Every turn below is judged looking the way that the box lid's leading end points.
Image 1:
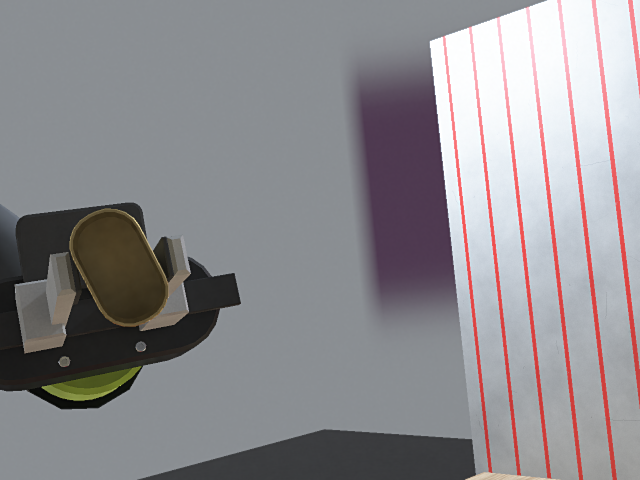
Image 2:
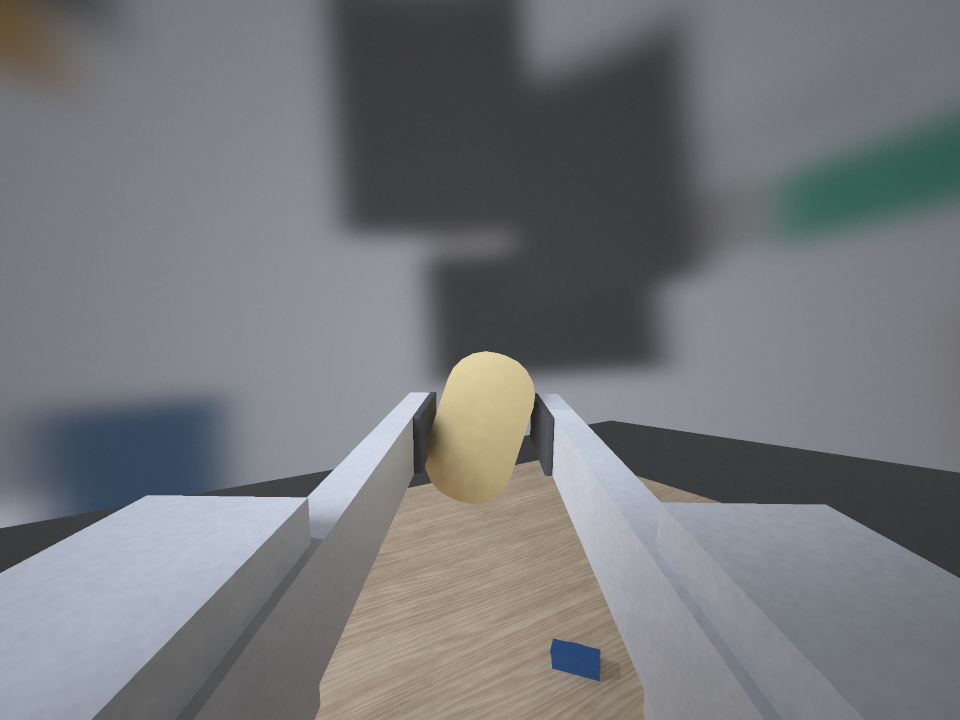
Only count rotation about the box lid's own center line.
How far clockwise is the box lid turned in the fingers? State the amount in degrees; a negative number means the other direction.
18

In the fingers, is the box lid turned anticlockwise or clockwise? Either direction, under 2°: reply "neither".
clockwise

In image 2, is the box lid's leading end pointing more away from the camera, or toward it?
away
